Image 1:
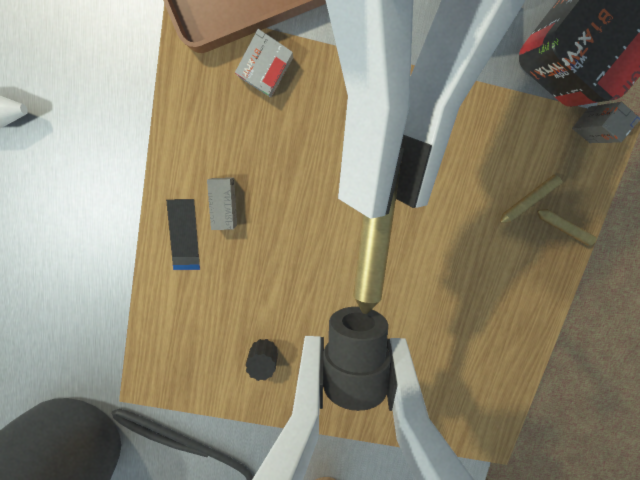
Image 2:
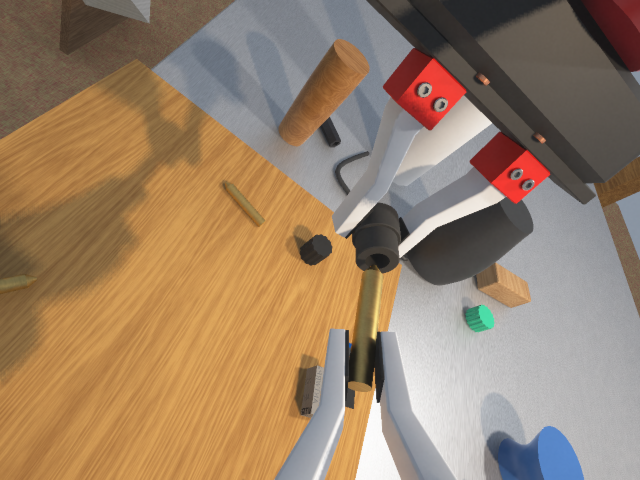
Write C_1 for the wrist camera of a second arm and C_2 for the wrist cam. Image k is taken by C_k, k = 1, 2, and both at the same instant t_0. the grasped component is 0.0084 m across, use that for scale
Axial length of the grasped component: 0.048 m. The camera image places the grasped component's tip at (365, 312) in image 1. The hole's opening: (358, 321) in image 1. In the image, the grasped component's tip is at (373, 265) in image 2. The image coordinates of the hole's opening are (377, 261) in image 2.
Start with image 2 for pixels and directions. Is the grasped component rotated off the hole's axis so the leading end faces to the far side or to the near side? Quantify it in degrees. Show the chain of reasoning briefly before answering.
Leading end at (373, 265)
30 mm back along its center line: (365, 334)
If it were straight, that would be at (377, 334)
The difference has a component of 0.9 px to the far side
At about 1.4 px/mm, that's 0.9 / 1.4 = 0.6 mm
Its tail end leans asin(0.6 / 30) = 1° that way, so its leading end points to the near side
Answer: near side, 1 deg
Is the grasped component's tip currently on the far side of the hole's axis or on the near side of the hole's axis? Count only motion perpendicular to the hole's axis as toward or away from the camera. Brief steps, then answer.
Image 2: leading end at (373, 265), hole at (377, 261)
Image 1: leading end at (365, 312), hole at (358, 321)
Let g be the gap along the axis, d the offset away from image 2's camera, and s the offset to the right in image 2
s ≈ -1.5 mm
In image 2 it looks 1.7 mm out along the axis: 0.78 g + 0.63 d = 1.7
In image 1 it looks 1.8 mm across the axis (right is positive): -0.79 d - 0.62 s = 1.8
Solving: g = 3.1 mm, d = -1.1 mm
Answer: near side
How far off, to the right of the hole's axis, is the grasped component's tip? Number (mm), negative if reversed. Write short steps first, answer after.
Leading end at (373, 265), hole at (377, 261)
Gap along the axis ≈ 3.0 mm
Pushed straight in, it lands at (373, 259)
Its miss has a component of 3.7 px left
Scale that way ≈ 2.48 px/mm
Offset = 3.7 / 2.48 = 1.5 mm
Answer: -1.5
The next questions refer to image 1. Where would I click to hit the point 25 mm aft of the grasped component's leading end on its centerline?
(375, 231)
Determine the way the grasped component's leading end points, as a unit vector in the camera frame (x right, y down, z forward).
[-0.09, 0.96, 0.25]
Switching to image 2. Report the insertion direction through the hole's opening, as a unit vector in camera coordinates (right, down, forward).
[0.07, -0.73, 0.68]
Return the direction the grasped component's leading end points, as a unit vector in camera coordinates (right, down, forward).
[0.20, -0.75, 0.63]
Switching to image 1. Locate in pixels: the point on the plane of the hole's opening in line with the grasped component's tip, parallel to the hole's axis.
(364, 321)
